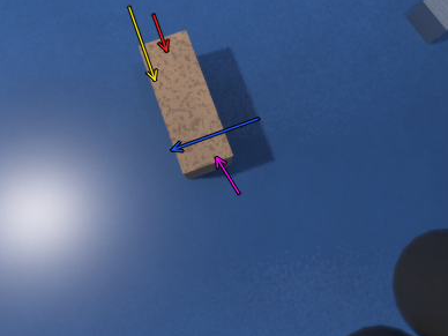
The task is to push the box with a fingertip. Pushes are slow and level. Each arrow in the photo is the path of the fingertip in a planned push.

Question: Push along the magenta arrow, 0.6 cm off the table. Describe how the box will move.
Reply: It slides along with almost no turn.
